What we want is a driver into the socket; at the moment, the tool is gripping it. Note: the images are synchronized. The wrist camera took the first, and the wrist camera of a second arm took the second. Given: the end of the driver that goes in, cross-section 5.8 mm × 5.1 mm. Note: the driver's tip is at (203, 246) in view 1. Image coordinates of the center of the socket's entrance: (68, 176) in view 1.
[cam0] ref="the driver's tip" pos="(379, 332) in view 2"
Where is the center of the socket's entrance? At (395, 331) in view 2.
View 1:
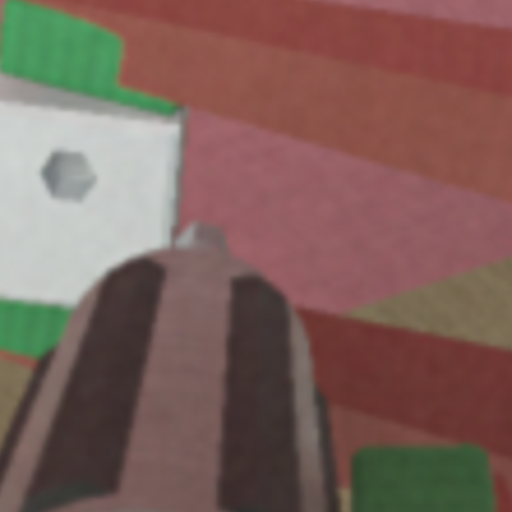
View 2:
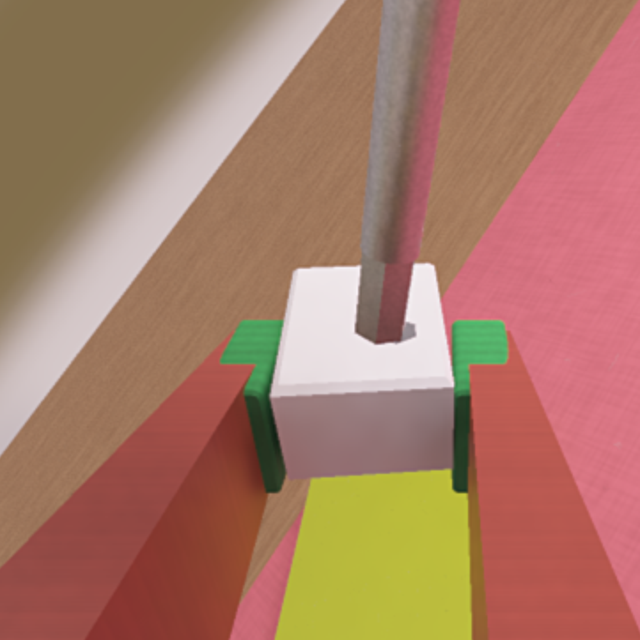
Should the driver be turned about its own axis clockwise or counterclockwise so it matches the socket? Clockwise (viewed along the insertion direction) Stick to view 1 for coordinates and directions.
Counterclockwise
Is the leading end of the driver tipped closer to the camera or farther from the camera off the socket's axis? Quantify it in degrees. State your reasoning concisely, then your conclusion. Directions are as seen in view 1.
Leading end at (203, 246)
50 mm back along its center line: (184, 386)
If it were straight, that would be at (158, 477)
The difference has a component of 91.0 px closer to the camera
At about 11.1 px/mm, that's 91.0 / 11.1 = 8.2 mm
Its back end leans asin(8.2 / 50) = 9° that way, so its leading end points farther from the camera
So: Farther, 9°
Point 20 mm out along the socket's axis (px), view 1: (40, 243)
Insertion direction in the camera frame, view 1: [0.00, -0.55, 0.83]
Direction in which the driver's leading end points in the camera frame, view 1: [-0.04, -0.41, 0.91]
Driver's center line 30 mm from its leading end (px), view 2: (419, 19)
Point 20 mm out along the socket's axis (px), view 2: (388, 190)
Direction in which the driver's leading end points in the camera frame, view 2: [-0.17, 0.75, 0.63]
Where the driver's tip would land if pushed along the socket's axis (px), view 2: (384, 406)
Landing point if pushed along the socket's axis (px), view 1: (210, 210)
